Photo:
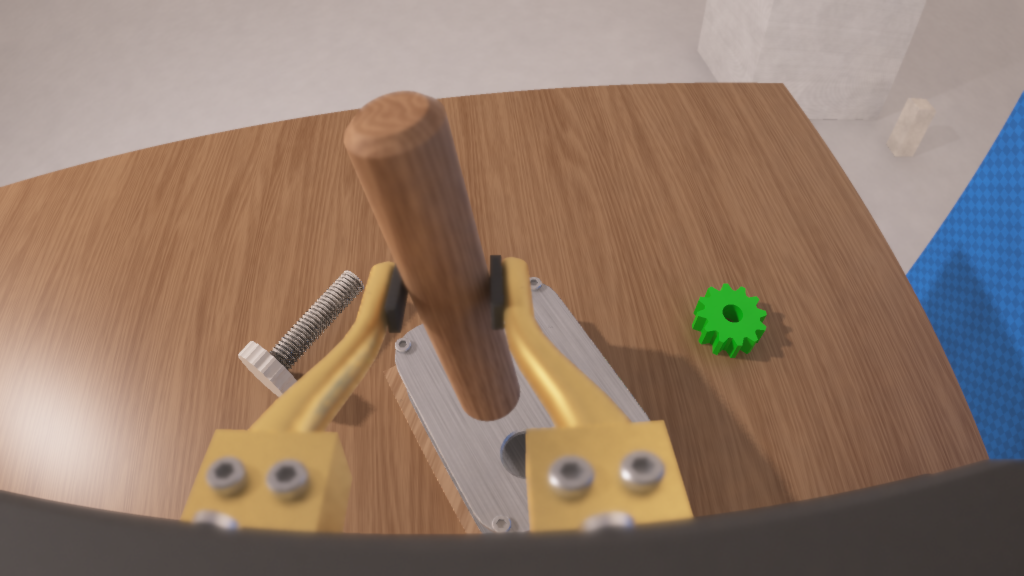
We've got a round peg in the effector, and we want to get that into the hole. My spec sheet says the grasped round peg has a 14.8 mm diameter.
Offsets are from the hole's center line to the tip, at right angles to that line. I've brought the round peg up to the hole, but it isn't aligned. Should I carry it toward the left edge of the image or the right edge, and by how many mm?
The right edge, 9 mm
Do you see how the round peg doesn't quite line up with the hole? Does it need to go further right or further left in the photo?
It needs to go further right.
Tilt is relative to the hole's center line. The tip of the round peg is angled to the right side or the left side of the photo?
It is angled to the right side.
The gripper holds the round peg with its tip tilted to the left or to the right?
The tip is tilted to the right.
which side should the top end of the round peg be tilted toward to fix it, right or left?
right
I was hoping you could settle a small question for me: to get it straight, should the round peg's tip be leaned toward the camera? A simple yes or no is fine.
No
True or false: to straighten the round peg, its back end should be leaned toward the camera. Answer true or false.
true
